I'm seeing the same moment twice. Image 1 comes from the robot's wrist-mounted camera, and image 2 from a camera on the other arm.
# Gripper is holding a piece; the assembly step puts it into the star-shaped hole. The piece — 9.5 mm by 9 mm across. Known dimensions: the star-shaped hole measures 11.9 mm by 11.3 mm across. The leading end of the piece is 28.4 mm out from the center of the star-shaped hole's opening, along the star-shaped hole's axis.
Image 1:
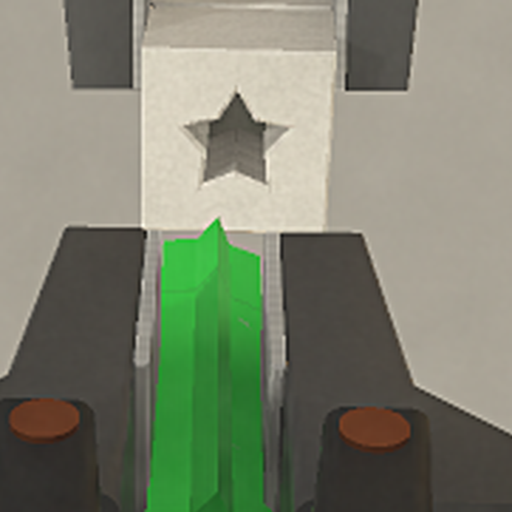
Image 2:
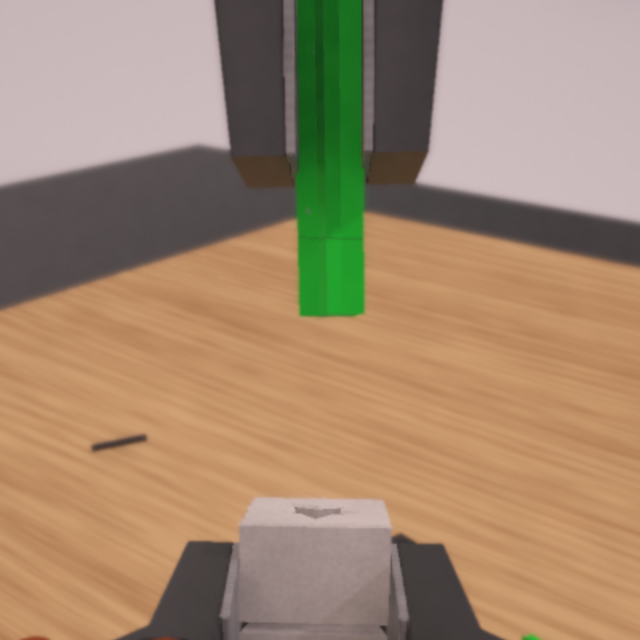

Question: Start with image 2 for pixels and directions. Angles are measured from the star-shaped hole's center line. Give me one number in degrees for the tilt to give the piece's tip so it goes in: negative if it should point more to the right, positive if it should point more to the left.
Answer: +2°
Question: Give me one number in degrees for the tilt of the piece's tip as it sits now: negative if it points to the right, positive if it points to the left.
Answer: -2°
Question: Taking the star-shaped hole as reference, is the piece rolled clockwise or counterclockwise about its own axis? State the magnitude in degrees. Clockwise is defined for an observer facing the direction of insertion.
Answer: Clockwise, 9 deg
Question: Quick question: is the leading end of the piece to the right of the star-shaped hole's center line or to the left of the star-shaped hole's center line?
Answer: Right
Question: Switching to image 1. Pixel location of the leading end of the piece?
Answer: [209, 261]
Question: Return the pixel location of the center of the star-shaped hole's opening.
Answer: [235, 144]
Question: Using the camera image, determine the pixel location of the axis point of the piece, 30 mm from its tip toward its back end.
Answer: [207, 436]
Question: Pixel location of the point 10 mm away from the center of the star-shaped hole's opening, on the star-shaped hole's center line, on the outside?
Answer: [233, 181]
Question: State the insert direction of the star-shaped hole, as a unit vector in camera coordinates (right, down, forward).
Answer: [0.08, -0.47, 0.88]
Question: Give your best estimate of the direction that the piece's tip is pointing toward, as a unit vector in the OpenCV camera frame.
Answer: [0.05, -0.49, 0.87]
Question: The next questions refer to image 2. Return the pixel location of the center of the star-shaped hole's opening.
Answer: [316, 510]
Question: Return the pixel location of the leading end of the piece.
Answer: [333, 315]
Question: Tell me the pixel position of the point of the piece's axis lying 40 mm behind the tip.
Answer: [329, 6]
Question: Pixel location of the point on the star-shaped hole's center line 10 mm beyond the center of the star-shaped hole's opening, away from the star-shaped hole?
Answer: [318, 443]
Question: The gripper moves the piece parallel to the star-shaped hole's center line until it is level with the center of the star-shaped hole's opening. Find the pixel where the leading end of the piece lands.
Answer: [329, 509]
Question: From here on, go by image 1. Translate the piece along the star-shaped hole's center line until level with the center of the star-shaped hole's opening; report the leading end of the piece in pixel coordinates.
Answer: [218, 147]
